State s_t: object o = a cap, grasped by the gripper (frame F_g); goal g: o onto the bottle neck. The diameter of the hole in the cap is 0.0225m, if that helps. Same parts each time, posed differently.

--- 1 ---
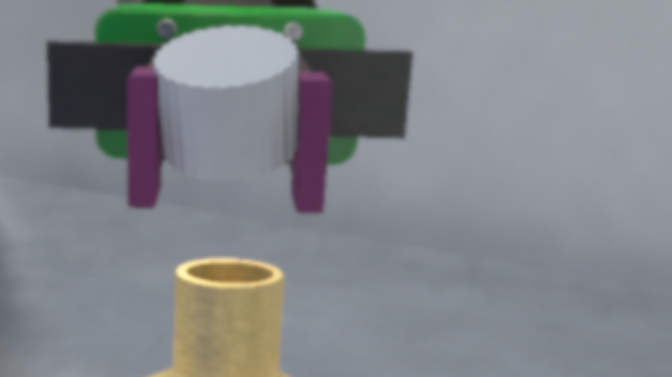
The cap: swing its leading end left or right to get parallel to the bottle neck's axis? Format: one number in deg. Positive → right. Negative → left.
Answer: -5

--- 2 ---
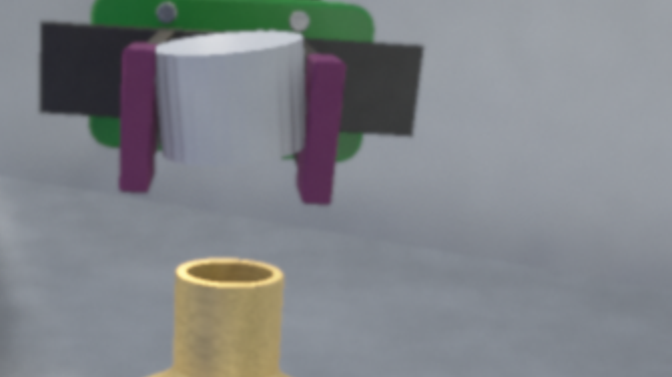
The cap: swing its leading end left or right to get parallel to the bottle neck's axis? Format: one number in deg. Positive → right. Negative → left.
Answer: -6

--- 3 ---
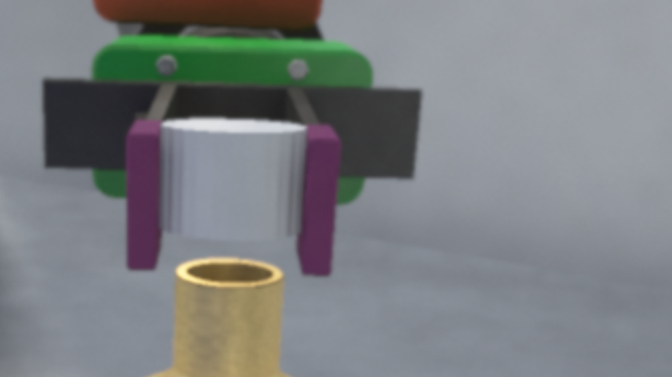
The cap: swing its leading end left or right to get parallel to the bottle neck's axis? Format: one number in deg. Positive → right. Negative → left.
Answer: 0

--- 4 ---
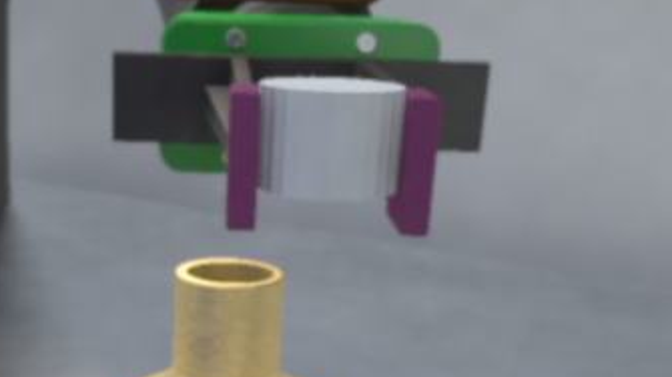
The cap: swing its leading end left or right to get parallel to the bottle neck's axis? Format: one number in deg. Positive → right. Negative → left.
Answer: 0

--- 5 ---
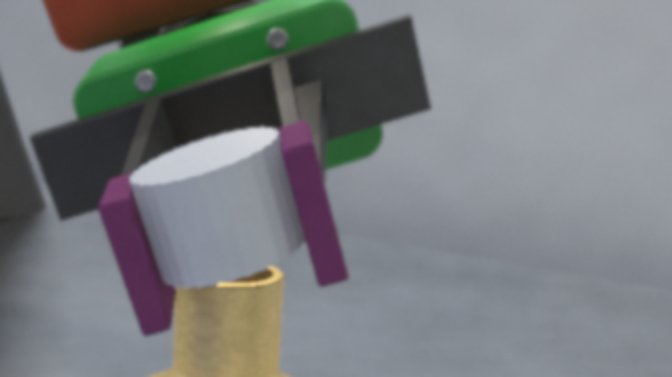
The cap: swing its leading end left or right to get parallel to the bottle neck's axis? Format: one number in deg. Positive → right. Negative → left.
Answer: -19

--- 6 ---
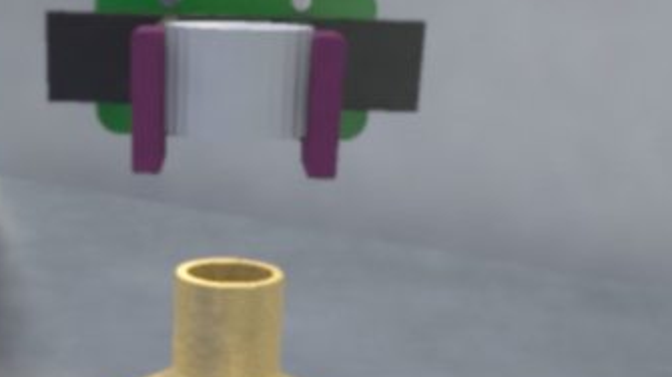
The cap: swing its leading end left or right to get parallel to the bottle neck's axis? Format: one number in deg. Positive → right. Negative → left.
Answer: 0
